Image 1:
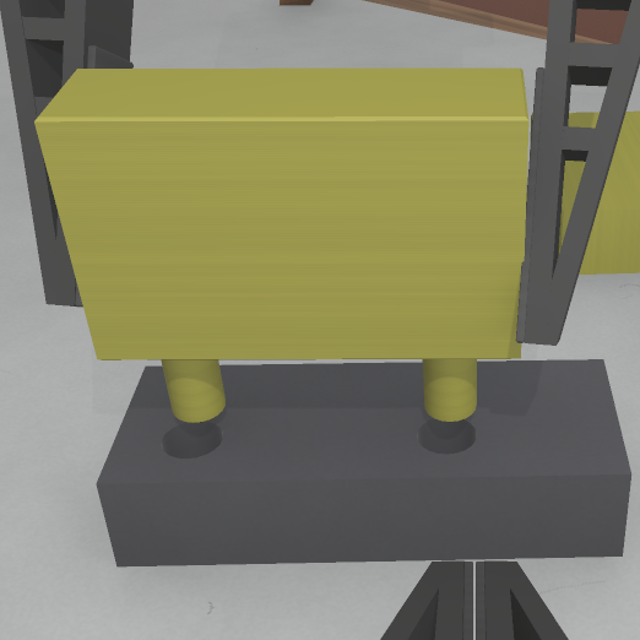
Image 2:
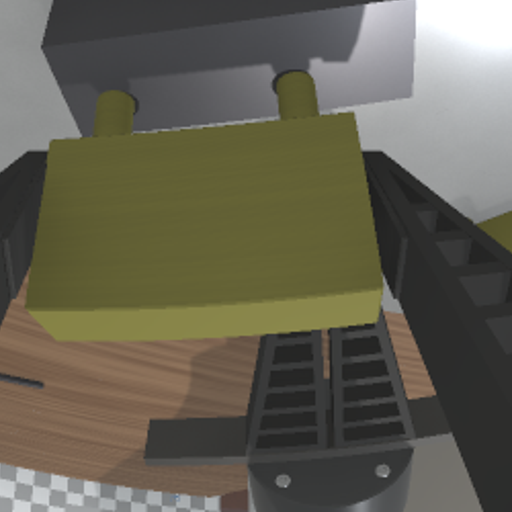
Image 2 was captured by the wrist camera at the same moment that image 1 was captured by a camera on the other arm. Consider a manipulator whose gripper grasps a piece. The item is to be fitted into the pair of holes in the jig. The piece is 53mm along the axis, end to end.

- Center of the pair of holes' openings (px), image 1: (320, 437)
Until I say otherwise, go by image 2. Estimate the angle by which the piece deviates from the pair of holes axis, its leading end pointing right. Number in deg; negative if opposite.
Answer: 0
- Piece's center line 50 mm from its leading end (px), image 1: (293, 114)
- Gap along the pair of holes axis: 2.7 mm
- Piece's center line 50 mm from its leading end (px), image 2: (205, 306)
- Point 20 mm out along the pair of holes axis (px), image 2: (204, 166)
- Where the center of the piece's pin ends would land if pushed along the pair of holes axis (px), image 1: (326, 421)
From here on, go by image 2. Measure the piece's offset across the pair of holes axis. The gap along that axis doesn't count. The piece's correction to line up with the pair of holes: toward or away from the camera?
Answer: Away
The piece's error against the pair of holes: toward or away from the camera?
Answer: Toward
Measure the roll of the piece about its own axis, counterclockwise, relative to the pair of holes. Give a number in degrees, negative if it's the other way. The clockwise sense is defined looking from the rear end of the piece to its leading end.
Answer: -1
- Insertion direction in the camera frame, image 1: [0.00, 0.84, 0.54]
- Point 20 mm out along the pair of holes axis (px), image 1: (309, 329)
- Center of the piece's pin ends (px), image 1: (325, 407)
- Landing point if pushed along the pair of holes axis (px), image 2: (204, 82)
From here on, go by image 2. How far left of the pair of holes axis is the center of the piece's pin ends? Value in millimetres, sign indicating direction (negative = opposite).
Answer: +0.1
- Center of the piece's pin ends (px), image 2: (204, 92)
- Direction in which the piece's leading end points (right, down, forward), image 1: [0.00, 0.81, 0.58]
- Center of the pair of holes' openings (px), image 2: (204, 95)
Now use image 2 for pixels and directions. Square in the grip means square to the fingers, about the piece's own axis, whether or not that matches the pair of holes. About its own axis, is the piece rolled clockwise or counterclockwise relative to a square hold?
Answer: Counterclockwise
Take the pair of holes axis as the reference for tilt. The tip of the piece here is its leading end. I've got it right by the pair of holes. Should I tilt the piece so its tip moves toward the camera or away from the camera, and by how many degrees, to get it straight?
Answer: Tip away from the camera, 3°
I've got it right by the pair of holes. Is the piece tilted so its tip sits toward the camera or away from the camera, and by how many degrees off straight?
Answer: Tip toward the camera, 3°
